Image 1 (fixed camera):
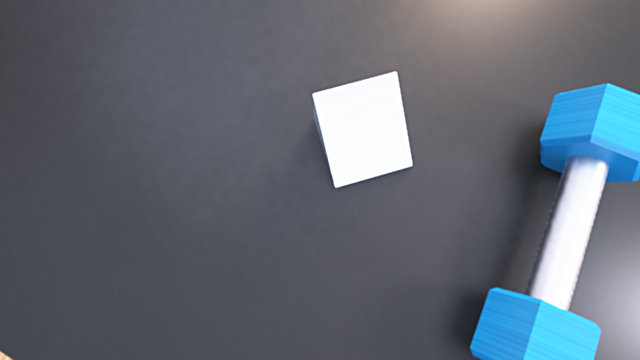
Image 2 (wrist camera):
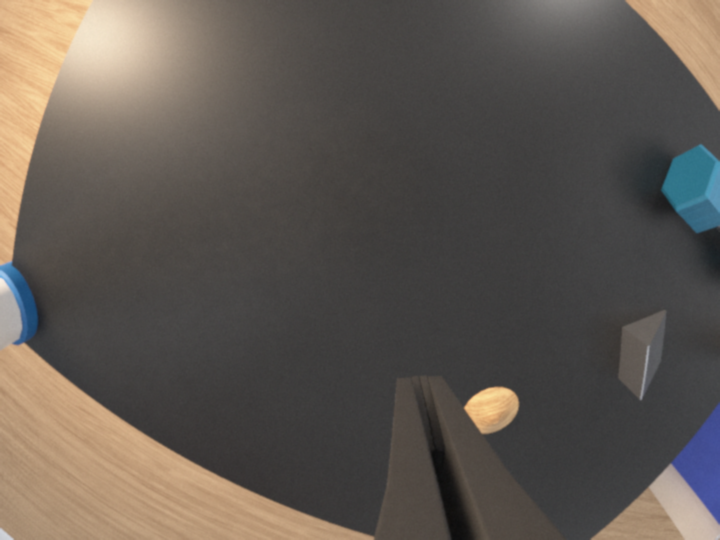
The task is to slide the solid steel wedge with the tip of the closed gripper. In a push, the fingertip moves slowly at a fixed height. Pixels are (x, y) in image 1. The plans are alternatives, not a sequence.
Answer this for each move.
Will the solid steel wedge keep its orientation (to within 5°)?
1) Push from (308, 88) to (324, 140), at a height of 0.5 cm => No
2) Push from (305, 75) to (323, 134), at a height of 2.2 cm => No
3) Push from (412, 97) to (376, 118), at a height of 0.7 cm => Yes
